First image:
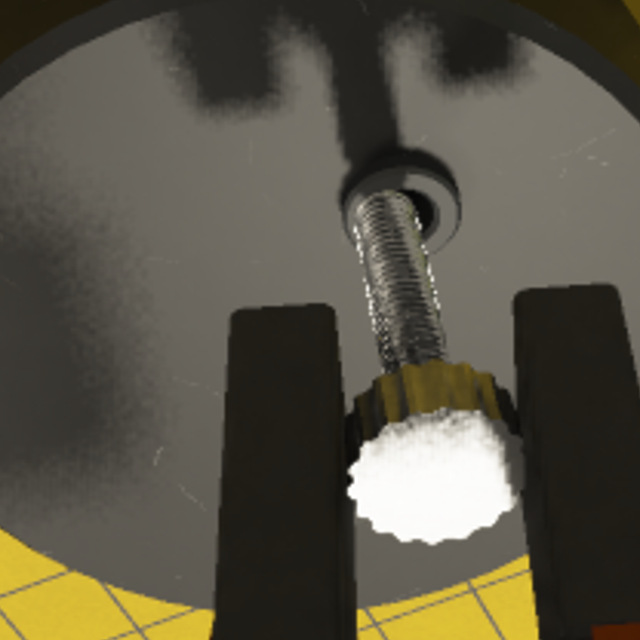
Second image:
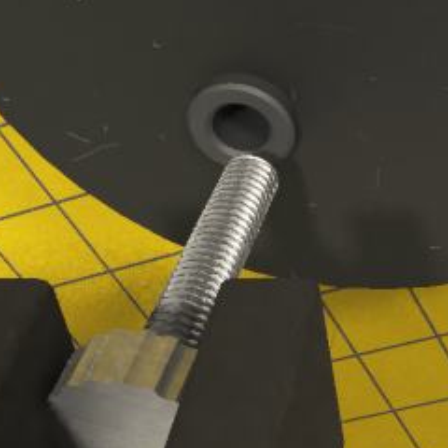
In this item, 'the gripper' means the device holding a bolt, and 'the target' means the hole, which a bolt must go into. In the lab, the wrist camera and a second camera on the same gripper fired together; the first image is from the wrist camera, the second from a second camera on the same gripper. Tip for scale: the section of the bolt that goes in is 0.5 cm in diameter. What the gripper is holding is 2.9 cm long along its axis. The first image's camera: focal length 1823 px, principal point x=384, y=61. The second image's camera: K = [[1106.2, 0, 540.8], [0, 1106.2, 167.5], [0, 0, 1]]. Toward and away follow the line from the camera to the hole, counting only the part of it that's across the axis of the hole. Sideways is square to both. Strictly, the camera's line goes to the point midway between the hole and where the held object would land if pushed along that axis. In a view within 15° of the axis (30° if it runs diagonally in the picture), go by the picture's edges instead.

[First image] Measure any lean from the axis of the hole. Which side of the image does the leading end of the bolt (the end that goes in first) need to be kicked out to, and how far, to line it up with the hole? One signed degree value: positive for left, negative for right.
-3°
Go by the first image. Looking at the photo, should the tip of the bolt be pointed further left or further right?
It should be pointed further right.
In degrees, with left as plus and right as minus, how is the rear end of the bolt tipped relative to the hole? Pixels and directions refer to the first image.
-3°
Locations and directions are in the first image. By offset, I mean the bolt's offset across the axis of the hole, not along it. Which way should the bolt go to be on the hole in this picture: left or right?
right
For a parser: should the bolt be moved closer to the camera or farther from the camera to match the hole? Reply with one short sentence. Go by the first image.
It should be moved farther from the camera.
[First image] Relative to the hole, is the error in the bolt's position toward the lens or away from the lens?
Toward the lens
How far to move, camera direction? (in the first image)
2.8 mm away from the camera.
